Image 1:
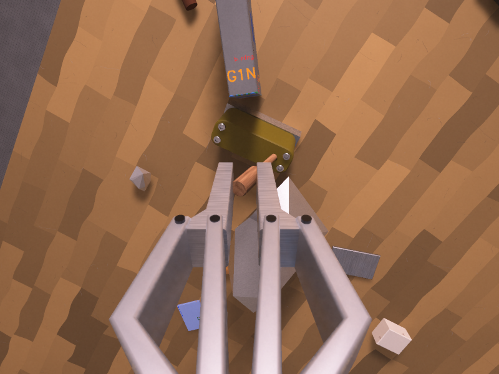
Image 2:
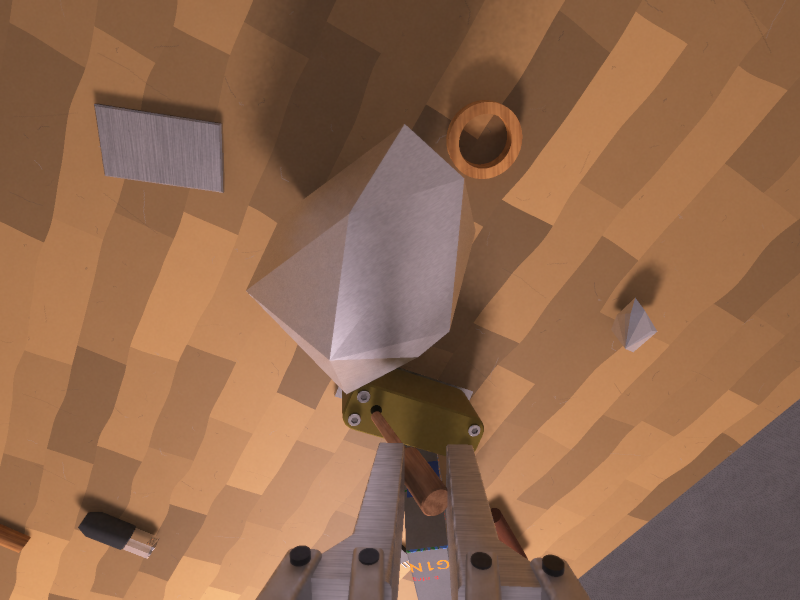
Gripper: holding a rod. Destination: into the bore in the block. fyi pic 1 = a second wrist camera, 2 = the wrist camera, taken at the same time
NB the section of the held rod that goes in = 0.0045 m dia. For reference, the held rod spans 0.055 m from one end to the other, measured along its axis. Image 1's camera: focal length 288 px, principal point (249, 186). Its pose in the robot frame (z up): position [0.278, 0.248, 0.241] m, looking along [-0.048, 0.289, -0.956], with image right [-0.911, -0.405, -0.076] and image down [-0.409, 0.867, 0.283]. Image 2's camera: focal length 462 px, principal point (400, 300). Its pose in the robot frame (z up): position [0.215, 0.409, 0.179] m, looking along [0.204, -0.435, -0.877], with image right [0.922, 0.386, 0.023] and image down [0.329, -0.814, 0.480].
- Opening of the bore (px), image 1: (273, 158)
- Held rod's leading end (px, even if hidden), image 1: (274, 156)
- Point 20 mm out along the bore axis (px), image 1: (270, 171)
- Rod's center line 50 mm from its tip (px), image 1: (242, 185)
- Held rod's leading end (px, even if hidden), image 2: (375, 415)
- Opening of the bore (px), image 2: (376, 410)
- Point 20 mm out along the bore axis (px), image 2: (380, 435)
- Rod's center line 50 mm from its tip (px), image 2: (429, 492)
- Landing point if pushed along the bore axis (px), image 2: (375, 415)
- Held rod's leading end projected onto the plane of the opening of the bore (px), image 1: (274, 156)
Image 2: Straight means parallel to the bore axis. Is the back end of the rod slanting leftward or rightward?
It slants rightward.
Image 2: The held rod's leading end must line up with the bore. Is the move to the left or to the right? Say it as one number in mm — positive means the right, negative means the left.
1
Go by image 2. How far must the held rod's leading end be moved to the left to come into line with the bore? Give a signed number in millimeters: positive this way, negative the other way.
-1
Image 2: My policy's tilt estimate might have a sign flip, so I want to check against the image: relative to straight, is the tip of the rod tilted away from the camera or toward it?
The tip is tilted toward the camera.
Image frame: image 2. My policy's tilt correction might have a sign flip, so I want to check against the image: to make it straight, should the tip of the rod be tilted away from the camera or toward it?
The tip should be tilted away from the camera.
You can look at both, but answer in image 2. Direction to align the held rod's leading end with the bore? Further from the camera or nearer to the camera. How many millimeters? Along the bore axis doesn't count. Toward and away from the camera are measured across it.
Nearer, 2 mm
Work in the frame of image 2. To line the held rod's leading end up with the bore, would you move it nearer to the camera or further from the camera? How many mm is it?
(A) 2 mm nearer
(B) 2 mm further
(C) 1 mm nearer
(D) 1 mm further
A
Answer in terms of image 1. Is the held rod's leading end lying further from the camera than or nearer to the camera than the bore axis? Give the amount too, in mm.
Nearer, 2 mm
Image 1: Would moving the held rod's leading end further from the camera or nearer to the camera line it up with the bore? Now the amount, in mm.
Further, 2 mm
